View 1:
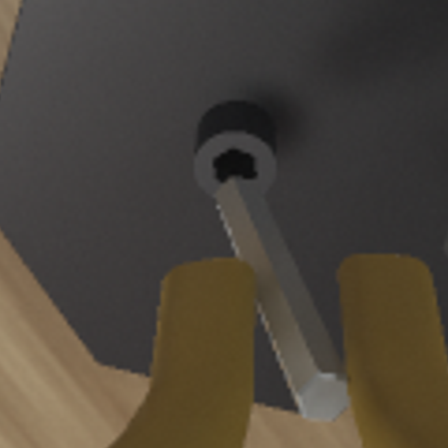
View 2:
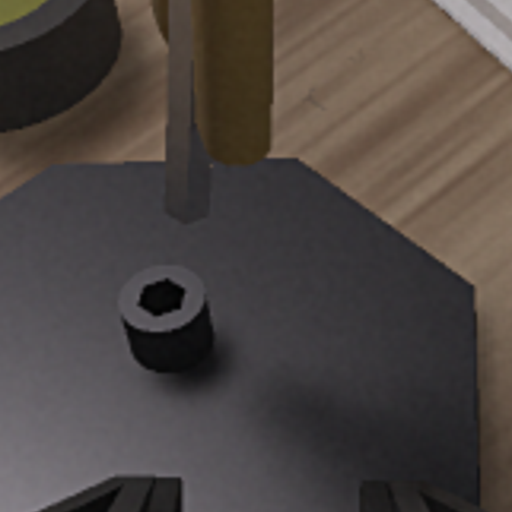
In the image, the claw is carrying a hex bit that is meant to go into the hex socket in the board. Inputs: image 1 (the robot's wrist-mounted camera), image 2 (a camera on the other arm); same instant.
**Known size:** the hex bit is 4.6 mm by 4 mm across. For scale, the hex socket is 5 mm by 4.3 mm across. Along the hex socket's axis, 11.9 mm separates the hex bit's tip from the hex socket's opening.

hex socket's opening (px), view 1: (235, 167)
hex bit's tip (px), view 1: (237, 196)
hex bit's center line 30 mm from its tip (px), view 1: (309, 361)
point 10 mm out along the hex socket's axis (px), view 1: (232, 222)
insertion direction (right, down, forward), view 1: [-0.01, -0.47, 0.88]
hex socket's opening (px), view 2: (161, 297)
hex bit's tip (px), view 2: (187, 205)
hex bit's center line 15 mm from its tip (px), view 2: (191, 102)
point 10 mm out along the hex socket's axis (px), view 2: (144, 227)
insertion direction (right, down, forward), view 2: [0.08, 0.60, 0.80]
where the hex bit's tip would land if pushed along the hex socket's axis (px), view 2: (205, 291)
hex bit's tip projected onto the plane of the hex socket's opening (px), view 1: (240, 132)
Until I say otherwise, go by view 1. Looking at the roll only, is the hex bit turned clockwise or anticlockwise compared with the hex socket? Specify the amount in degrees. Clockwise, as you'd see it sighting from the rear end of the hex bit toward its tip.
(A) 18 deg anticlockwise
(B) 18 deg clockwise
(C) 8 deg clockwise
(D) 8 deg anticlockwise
D
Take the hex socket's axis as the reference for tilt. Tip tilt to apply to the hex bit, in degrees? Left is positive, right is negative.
-11°
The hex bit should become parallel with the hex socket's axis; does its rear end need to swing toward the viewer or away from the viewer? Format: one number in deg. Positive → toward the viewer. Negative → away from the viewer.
-8
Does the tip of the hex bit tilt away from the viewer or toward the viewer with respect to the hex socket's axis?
away
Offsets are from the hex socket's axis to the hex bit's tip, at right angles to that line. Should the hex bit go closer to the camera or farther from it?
Farther
